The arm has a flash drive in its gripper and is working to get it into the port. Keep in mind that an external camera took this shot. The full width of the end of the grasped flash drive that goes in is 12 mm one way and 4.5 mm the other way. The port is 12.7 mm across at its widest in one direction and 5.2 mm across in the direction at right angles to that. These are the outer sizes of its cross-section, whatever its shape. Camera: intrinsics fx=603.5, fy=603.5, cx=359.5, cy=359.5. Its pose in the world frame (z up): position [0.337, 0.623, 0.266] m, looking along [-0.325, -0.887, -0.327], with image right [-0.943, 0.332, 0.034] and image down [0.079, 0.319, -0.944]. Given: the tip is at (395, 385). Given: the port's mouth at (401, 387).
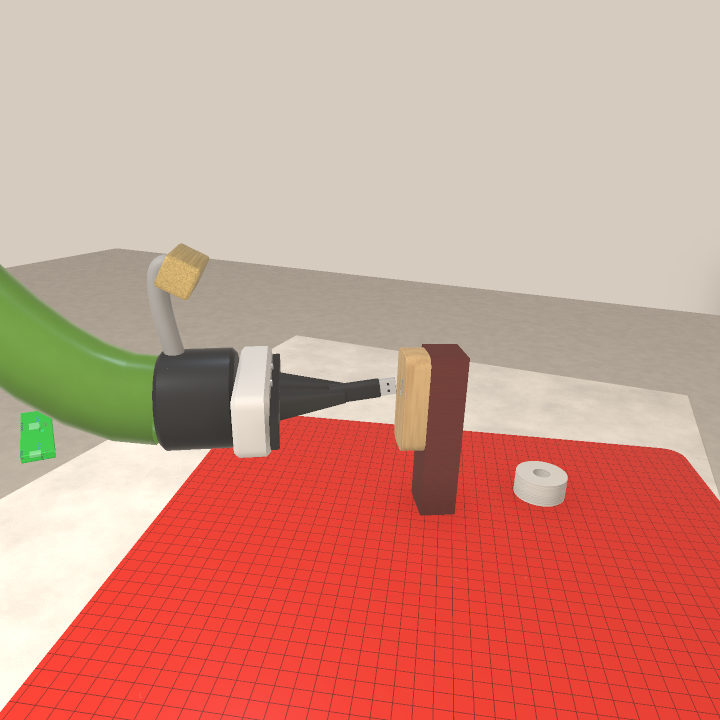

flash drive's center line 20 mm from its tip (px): (369, 389)
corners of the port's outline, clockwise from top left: (401, 378), (402, 380), (401, 396), (400, 394)
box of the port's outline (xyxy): [400, 378, 402, 396]
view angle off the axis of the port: 79°
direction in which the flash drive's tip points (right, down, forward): [0.99, -0.14, 0.05]
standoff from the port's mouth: 4 mm
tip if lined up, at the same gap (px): (396, 387)
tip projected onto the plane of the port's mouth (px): (400, 385)

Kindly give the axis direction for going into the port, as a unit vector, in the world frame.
[-0.98, 0.22, 0.00]

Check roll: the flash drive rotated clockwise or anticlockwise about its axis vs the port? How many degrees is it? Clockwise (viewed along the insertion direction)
Unclear from this view: somewhere between 9° clockwise and 21° anticlockwise. A closer look or another angle would help.

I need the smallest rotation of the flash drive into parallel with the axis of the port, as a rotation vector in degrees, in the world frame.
[-2, -9, 2]

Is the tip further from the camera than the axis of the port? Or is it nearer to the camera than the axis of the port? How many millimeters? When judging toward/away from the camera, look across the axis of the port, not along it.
Can't tell exactly from this view: probably between 4 mm nearer and 13 mm further. A closer look or another angle would help.

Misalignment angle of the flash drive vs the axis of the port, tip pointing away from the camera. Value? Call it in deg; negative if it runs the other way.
-5

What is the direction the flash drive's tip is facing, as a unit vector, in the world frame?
[-0.96, 0.24, 0.15]

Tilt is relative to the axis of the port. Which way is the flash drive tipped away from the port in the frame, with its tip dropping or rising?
rising

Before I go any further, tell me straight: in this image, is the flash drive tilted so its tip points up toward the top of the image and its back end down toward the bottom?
Yes
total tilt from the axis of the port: 9°
